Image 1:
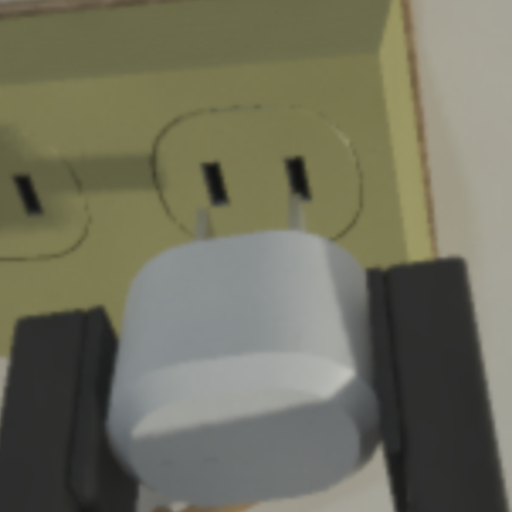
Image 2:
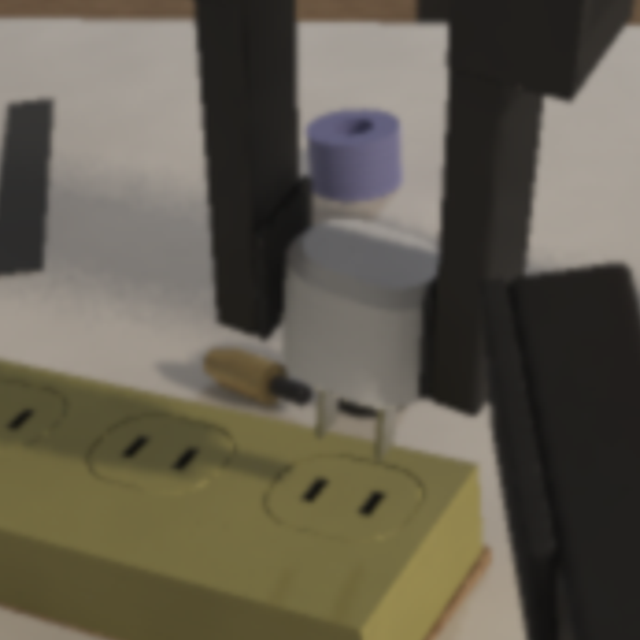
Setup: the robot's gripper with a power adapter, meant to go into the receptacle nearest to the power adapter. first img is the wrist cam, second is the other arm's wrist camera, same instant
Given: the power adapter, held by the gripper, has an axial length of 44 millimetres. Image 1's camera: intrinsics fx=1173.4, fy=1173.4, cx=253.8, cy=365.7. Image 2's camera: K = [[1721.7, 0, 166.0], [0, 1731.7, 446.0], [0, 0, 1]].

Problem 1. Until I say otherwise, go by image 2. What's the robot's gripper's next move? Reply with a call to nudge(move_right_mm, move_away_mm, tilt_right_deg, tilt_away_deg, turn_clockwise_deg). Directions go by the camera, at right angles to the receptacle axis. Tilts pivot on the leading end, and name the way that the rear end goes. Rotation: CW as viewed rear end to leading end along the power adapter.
nudge(-3.3, -0.8, -9, 5, 0)
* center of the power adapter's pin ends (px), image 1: (252, 218)
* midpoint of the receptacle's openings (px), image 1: (256, 182)
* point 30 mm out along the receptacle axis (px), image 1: (211, 314)
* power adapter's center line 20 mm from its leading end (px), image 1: (249, 310)
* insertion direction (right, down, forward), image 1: [0.19, -0.68, 0.70]
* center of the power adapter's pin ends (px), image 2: (353, 441)
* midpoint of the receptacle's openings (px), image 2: (343, 496)
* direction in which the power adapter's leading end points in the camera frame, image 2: [0.00, 0.76, 0.65]
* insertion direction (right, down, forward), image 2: [0.15, 0.81, 0.57]
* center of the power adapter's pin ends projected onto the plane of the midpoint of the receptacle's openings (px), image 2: (359, 492)
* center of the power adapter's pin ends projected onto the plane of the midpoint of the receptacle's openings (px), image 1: (269, 167)
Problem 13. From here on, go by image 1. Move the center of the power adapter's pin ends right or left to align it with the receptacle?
left
